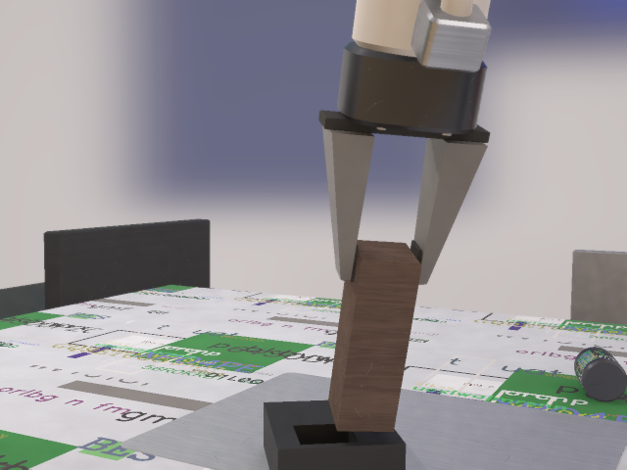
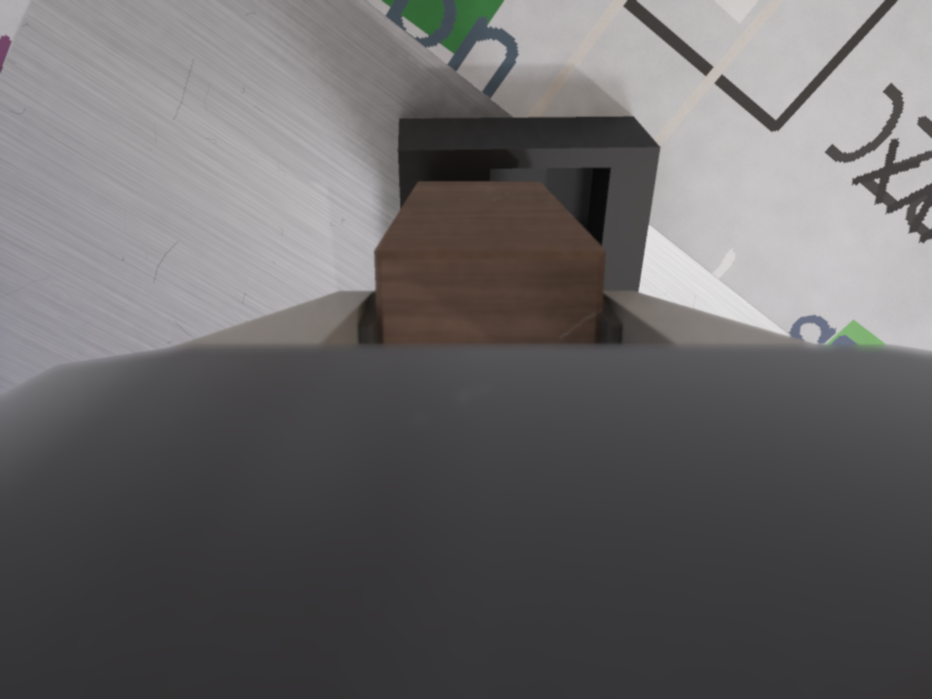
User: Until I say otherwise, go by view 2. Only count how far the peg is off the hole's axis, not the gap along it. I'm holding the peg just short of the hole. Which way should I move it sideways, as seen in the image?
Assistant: Right.

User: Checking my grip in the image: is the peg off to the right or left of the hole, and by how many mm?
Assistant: Left, 20.3 mm

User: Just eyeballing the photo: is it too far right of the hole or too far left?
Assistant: It's too far left.

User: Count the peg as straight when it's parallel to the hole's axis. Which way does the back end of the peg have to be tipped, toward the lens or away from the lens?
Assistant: Away from the lens
